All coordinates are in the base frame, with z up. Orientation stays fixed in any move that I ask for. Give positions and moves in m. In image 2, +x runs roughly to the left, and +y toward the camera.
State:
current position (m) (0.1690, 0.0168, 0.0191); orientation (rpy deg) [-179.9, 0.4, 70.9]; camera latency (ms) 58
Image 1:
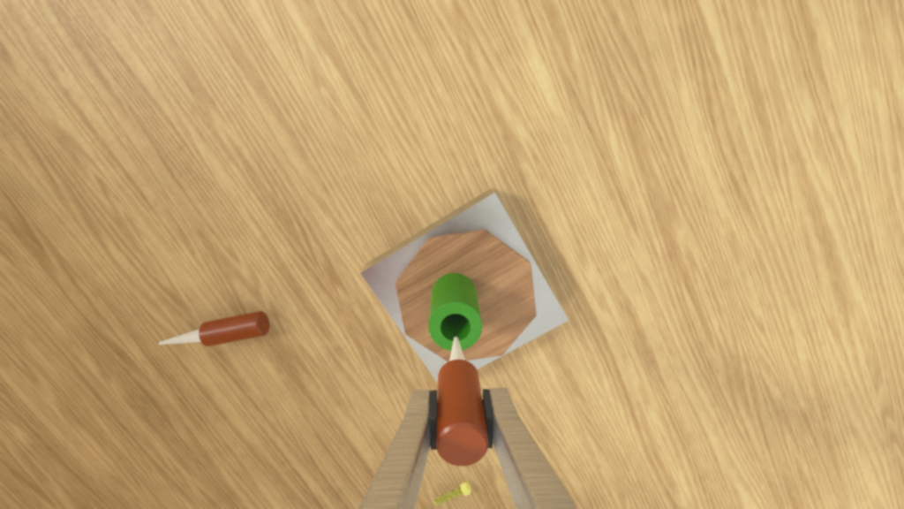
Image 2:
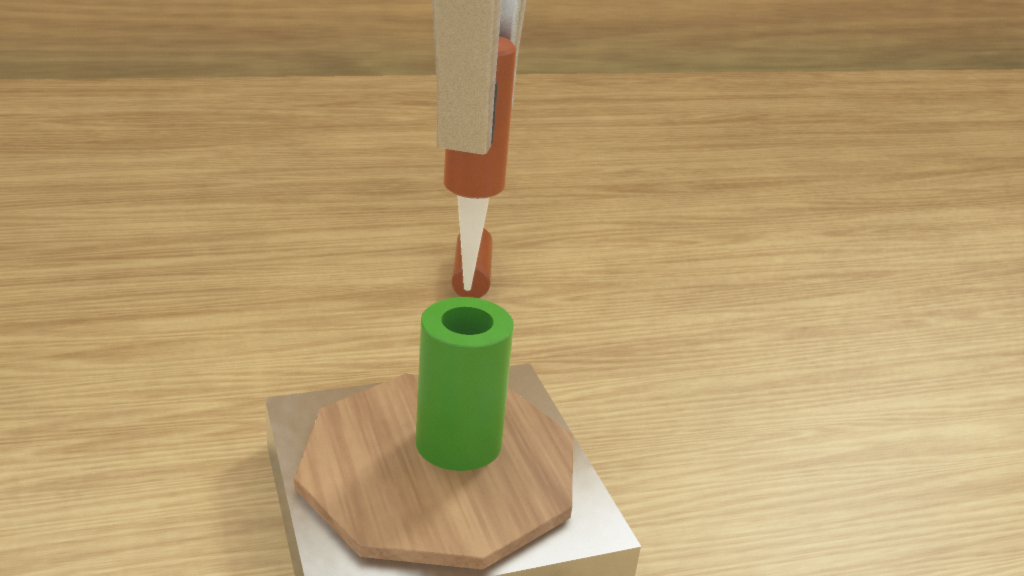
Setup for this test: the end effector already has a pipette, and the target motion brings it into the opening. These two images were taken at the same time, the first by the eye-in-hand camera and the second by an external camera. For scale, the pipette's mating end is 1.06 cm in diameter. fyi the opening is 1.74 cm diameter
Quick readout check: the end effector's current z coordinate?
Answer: 0.0191 m
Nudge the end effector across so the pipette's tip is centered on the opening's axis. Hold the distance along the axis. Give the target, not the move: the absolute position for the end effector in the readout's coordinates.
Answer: (0.1683, 0.0170, 0.0191)
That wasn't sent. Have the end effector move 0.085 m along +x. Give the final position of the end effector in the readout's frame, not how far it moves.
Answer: (0.2540, 0.0168, 0.0191)
